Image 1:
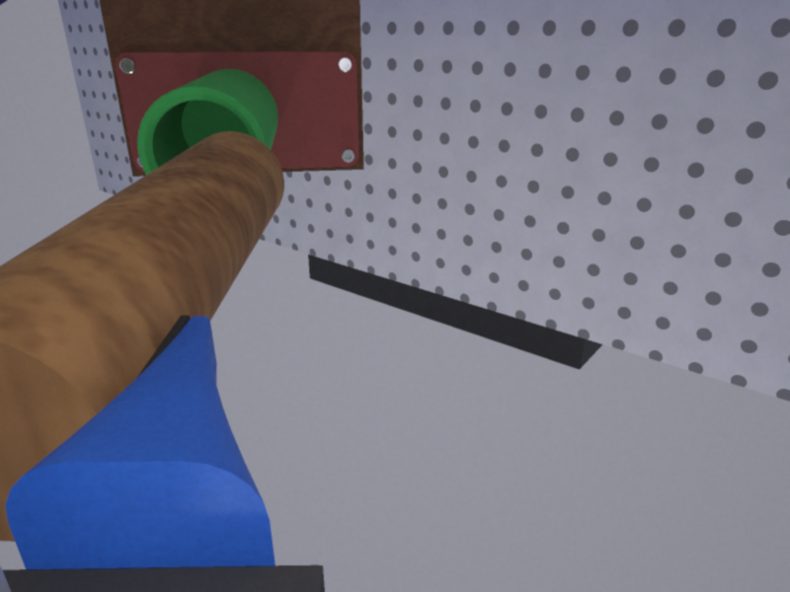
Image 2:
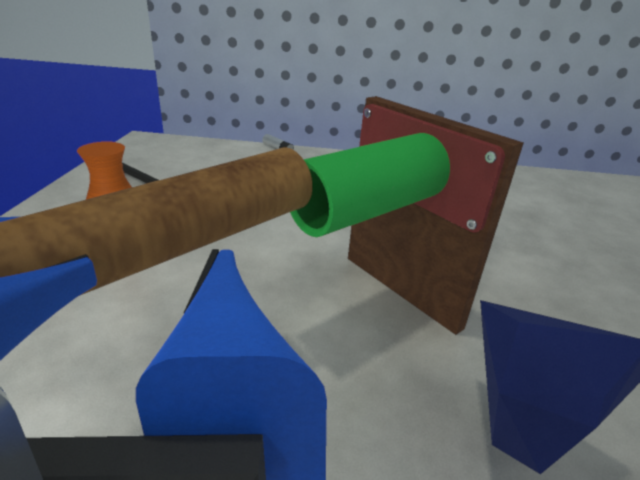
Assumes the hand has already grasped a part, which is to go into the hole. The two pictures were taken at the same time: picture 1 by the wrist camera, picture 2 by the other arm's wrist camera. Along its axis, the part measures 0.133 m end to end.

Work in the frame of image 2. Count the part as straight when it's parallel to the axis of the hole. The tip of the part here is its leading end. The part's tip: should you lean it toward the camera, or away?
toward

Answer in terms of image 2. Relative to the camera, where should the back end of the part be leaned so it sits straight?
Away from the camera

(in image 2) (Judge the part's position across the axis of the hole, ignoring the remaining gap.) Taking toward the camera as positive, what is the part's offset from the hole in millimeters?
-3.9 mm

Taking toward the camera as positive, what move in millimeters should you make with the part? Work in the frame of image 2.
3.9 mm

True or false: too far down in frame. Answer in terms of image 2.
False

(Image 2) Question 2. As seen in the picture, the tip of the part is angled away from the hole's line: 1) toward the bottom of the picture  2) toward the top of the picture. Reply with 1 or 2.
2

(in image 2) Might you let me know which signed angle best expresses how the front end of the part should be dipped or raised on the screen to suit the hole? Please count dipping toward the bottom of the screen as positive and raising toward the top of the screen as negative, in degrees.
+3.4°

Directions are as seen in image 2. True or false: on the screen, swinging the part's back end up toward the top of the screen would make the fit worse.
False
